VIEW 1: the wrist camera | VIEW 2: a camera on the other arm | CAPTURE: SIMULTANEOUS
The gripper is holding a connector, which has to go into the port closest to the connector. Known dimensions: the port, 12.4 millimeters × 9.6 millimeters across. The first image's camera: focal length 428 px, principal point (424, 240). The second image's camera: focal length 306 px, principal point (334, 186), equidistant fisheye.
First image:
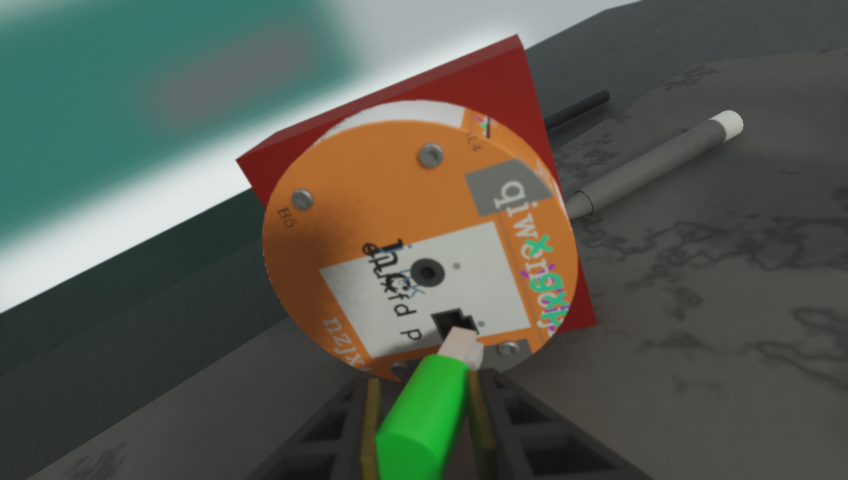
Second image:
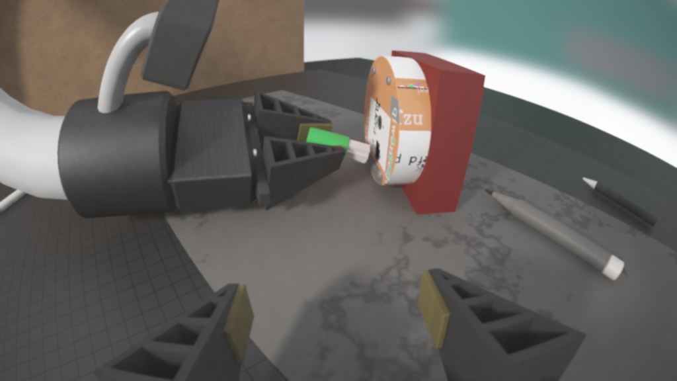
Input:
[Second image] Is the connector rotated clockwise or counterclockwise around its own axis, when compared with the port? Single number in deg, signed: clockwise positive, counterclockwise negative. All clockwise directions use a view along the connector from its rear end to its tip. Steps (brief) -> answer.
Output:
Across its tip, its midline runs from (365, 160) to (370, 148)
Matched to the port, that would run from (365, 161) to (370, 146)
So it's rolled about 20° clockwise
Answer: 20
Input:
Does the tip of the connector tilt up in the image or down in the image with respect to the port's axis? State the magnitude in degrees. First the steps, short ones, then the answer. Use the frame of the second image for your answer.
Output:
Tip at (367, 154)
30 mm back along its center line: (324, 142)
If it were straight, that would be at (323, 155)
The difference has a component of 12.5 px up in the image
At about 1.5 px/mm, that's 12.5 / 1.5 = 8.3 mm
Its rear end leans asin(8.3 / 30) = 16° that way, so its tip points down in the image
Answer: down, 16 degrees
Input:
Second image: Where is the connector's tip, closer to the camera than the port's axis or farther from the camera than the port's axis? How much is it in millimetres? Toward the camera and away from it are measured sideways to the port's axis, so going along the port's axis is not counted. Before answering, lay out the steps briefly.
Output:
The second image: tip at (367, 154), port at (377, 151)
The first image: tip at (464, 346), port at (453, 329)
Let g be the gap along the axis, d the offset away from the second image's camera, and s the offset downward in the second image
s ≈ 1.9 mm
In the second image it looks 6.6 mm out along the axis: 0.97 g + 0.25 d = 6.6
In the first image it looks 3.5 mm across the axis (right is positive): -0.64 d + 0.77 s = 3.5
Solving: g = 7.6 mm, d = -3.2 mm
Answer: closer, 3.2 mm
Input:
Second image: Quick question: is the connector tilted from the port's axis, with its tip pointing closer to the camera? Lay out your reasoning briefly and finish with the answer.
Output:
If it were straight, the connector would be seen about 77° from end-on
It's seen about 80° from end-on
Its rear end leans 80 - 77 = 3° farther from the camera, so its tip points closer to the camera
Answer: yes
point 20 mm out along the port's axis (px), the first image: (447, 382)
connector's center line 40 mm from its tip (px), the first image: (408, 456)
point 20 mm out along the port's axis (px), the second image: (348, 151)
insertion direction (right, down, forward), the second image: [0.99, -0.04, 0.11]
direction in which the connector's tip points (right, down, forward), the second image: [0.96, 0.24, 0.10]
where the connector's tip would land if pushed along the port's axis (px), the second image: (378, 154)
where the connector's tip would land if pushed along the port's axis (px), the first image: (465, 327)
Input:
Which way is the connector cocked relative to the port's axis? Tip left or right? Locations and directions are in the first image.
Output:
right
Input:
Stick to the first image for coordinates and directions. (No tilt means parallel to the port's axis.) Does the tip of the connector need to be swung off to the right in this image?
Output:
No.
